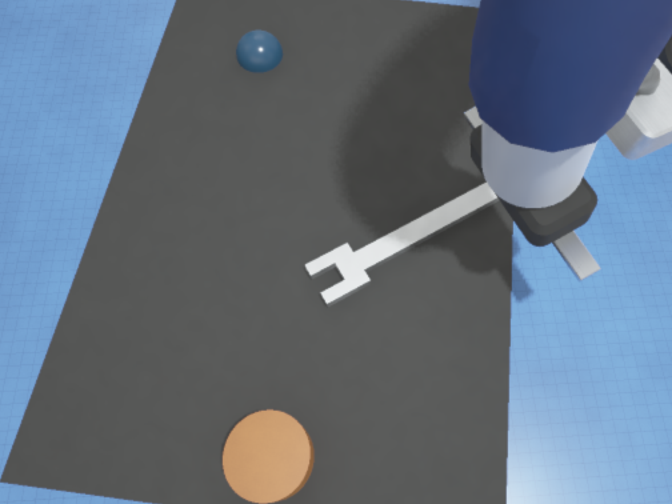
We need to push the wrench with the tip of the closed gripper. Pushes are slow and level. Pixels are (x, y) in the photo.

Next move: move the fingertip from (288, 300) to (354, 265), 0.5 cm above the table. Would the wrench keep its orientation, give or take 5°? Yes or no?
Yes
